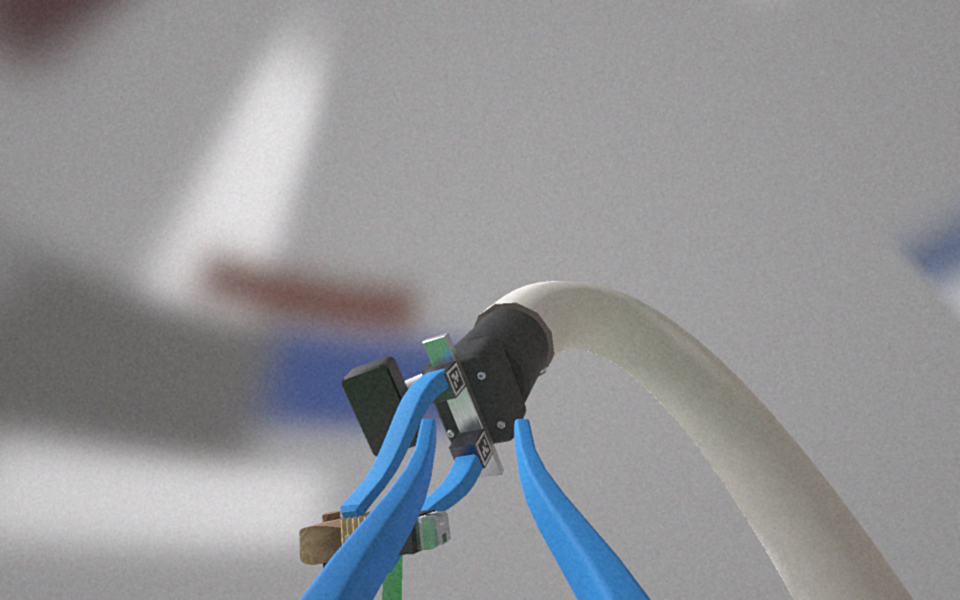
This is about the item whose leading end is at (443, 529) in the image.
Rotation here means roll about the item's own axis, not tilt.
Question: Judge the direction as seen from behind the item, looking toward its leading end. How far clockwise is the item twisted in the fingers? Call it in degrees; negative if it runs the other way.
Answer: -29
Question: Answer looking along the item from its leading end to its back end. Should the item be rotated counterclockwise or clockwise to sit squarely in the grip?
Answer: counterclockwise
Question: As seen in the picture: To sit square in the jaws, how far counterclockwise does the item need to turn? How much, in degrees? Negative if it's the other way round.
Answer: 29
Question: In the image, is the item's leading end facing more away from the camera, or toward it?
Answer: toward
